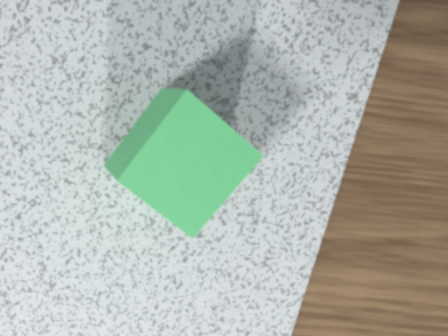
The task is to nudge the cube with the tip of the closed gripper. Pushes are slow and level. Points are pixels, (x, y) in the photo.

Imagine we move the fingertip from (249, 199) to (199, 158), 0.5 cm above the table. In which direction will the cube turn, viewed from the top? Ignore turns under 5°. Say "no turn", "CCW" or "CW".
CCW
